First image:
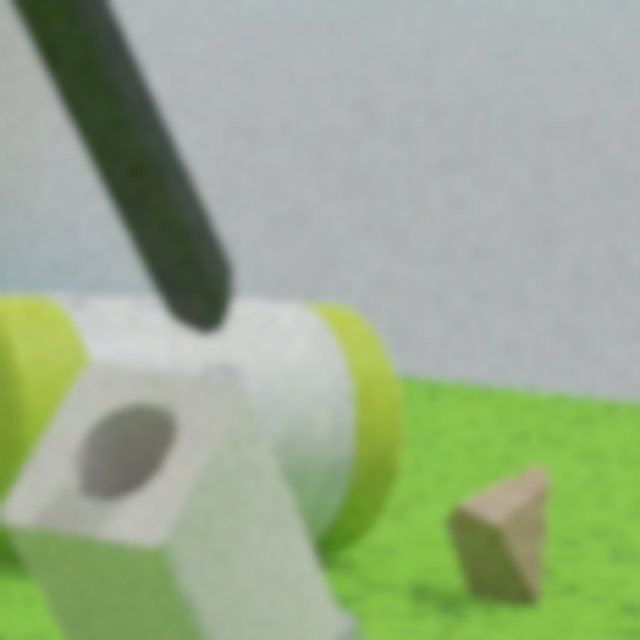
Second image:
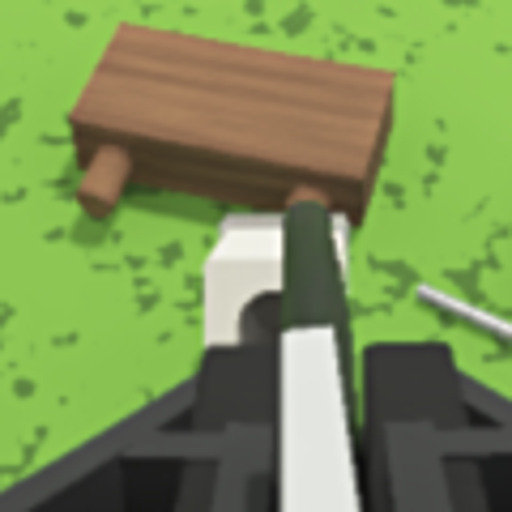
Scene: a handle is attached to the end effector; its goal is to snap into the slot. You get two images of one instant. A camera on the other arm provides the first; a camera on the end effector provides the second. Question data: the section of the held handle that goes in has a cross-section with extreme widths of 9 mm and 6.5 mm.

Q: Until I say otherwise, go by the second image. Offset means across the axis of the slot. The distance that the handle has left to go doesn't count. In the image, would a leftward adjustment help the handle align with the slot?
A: Yes
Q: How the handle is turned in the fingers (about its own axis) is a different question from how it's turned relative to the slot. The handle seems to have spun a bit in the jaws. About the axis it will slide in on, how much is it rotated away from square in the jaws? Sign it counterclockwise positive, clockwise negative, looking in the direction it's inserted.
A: 6°
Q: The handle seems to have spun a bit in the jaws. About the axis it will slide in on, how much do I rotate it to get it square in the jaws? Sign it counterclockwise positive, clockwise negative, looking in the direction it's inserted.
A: -6°
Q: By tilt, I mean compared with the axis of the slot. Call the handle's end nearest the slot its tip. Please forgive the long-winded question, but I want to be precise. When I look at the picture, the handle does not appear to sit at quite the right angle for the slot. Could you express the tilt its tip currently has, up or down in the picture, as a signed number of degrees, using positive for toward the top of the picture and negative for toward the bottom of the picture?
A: +6°
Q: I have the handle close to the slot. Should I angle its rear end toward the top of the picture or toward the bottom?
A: Top
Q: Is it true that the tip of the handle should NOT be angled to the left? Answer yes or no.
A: yes
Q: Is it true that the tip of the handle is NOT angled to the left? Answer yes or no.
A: no
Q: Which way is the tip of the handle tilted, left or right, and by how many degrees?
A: Left, 2 degrees
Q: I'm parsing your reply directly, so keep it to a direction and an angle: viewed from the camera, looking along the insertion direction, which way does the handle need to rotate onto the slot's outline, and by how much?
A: clockwise 6°
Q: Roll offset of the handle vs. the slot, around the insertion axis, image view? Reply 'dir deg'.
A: ccw 6
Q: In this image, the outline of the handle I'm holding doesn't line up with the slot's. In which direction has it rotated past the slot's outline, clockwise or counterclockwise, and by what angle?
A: Counterclockwise, 6°.
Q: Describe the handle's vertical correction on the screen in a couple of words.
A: Move it down
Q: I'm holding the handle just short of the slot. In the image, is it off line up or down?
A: up
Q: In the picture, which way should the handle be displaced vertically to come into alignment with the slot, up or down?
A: Down
